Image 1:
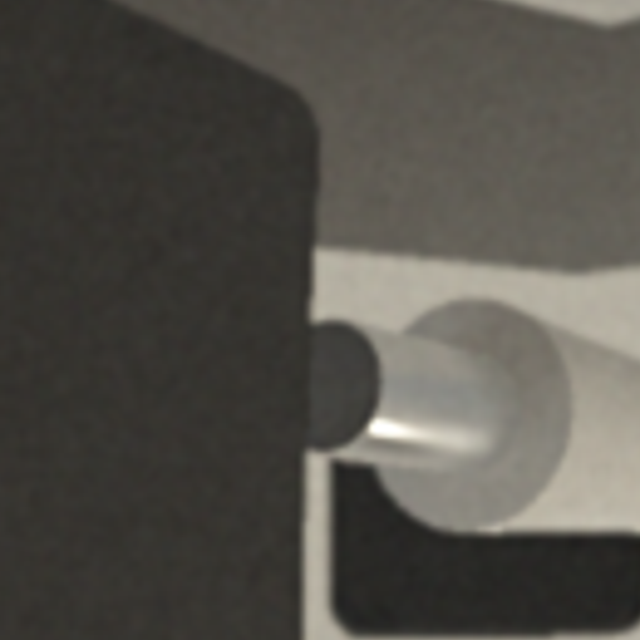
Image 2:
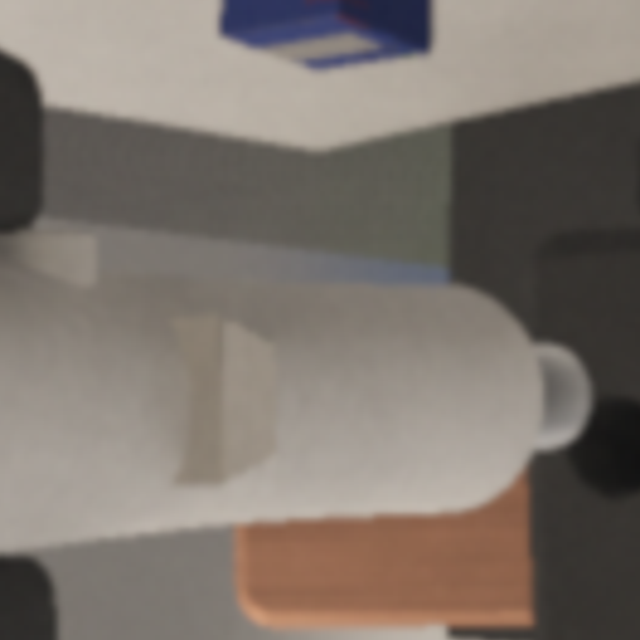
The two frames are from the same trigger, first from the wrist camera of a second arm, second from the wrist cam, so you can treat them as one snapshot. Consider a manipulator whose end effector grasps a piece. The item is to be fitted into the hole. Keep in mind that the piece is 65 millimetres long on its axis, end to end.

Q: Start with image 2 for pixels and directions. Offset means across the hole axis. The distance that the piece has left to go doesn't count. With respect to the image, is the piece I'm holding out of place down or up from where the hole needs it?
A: up
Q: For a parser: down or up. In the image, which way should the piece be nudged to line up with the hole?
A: down
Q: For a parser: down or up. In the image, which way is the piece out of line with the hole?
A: up
